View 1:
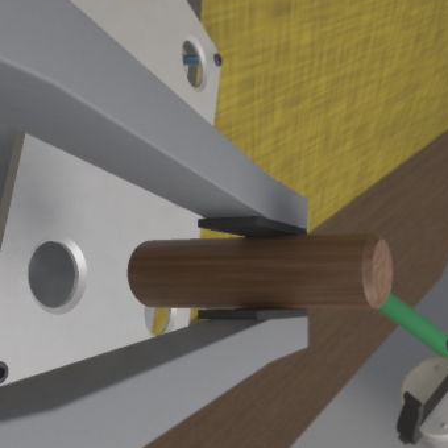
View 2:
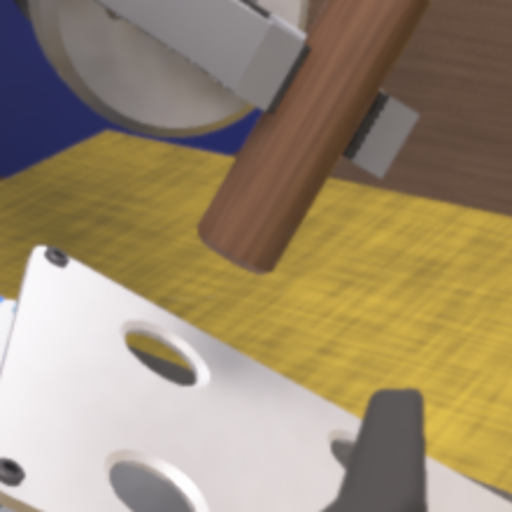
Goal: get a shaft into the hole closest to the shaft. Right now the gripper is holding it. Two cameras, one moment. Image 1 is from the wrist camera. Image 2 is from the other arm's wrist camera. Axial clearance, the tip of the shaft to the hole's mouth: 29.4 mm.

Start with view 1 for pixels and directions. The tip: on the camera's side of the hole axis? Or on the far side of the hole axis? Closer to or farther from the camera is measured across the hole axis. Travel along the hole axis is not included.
Camera's side
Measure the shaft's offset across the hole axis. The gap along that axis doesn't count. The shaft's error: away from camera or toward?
Toward the camera.
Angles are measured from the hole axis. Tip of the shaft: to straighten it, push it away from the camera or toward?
Toward
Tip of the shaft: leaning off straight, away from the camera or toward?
Away
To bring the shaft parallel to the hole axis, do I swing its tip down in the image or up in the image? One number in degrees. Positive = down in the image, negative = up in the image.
-1
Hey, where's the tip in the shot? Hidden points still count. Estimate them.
(149, 274)
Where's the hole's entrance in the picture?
(59, 274)
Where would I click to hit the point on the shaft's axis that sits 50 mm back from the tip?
(297, 271)
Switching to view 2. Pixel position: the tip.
(231, 256)
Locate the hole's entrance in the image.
(165, 353)
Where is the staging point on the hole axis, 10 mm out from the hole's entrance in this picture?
(187, 322)
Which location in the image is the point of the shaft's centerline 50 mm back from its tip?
(339, 69)
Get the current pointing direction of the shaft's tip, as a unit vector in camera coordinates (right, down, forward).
[-0.52, 0.84, 0.18]
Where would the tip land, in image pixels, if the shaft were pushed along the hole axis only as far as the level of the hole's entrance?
(165, 349)
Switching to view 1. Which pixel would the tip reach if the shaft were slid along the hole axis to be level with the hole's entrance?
(54, 272)
